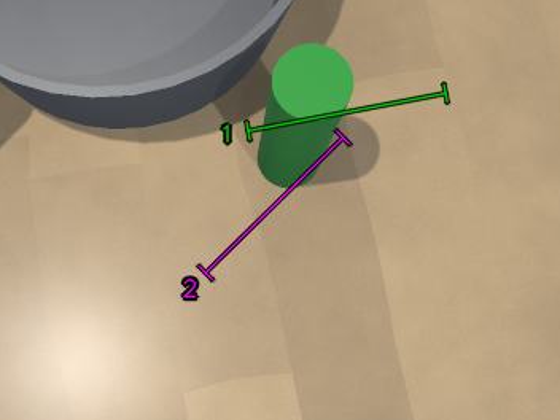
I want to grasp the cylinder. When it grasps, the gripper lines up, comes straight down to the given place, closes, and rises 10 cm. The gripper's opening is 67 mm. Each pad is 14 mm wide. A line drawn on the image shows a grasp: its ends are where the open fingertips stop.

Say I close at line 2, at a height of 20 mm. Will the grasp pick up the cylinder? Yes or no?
No
